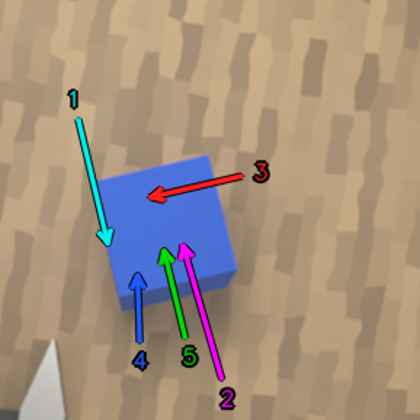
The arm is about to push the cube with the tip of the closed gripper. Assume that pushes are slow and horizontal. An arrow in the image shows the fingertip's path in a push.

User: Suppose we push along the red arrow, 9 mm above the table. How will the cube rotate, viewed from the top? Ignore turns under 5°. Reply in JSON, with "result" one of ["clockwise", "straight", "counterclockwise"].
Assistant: {"result": "counterclockwise"}
